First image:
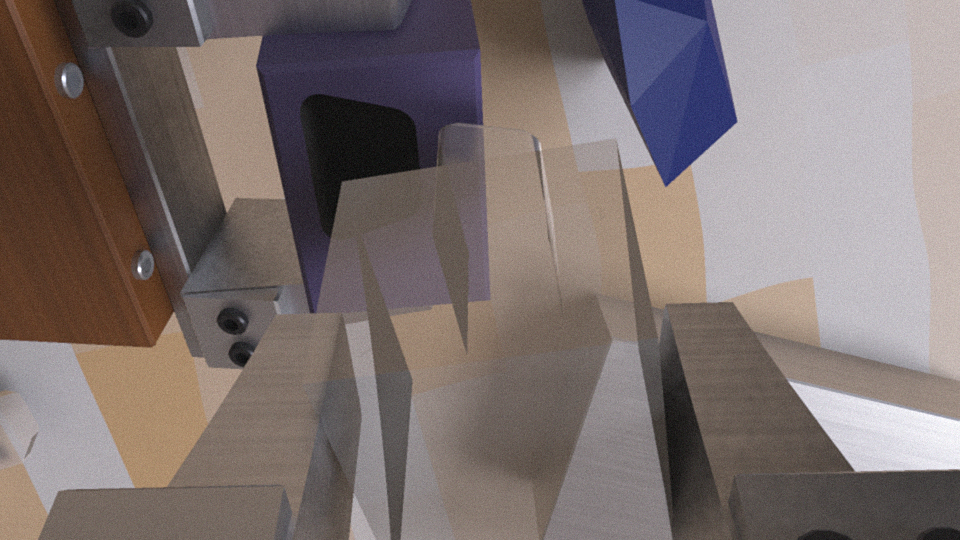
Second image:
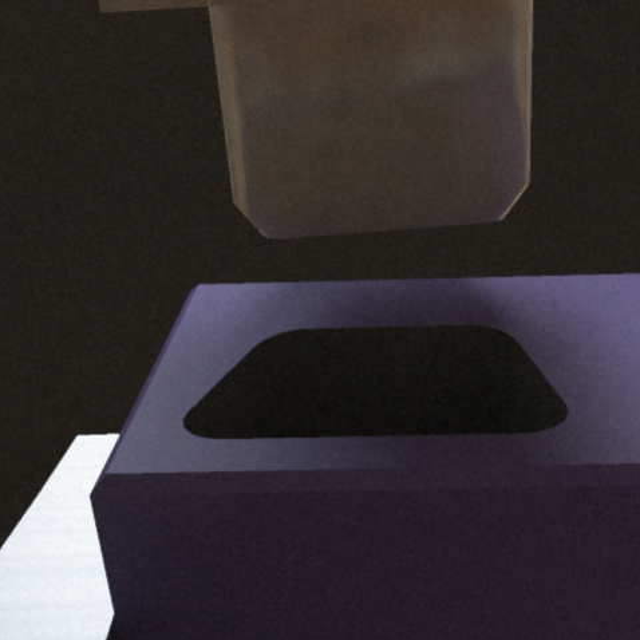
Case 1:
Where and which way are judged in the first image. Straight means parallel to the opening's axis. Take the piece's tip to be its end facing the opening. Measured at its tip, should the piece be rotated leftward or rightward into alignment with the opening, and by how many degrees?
Leftward, 5°

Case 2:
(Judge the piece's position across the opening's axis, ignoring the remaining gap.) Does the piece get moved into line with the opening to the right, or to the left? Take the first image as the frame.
left

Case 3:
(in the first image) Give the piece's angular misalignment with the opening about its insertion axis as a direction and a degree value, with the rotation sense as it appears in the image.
anticlockwise 9 deg

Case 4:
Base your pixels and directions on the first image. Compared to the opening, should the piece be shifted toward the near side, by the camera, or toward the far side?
Toward the far side, 1 mm.

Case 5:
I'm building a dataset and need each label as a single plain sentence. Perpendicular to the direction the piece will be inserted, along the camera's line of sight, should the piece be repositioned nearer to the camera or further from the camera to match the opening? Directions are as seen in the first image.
It should be repositioned further from the camera.
